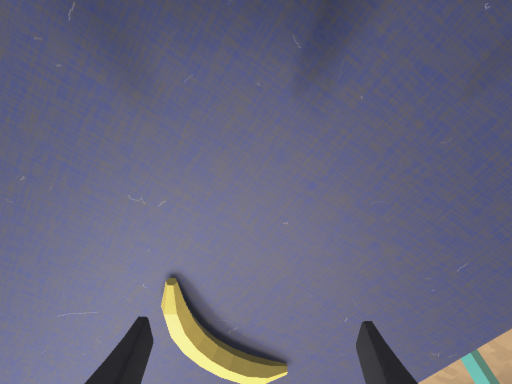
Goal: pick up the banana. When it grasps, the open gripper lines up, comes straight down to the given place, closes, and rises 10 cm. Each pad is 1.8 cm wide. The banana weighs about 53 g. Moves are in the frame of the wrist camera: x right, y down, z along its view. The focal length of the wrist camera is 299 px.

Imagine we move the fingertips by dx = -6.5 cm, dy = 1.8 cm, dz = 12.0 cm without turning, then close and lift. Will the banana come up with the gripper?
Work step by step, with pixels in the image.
Open fingertips: (123, 283) and (229, 285)
Their height above the table: 0.2 cm
Way in: clear.
The fingers overlap it by 1.2 cm from their tips.
Width at the pads: 1.5 cm
Once gripped, the pads press on it about 15° from head-on.
Weight: about 53 g
Center of mass: (214, 347), 7.5 cm horizontally from the middle of where it's gripped
The pads can hold that.
Answer: Yes
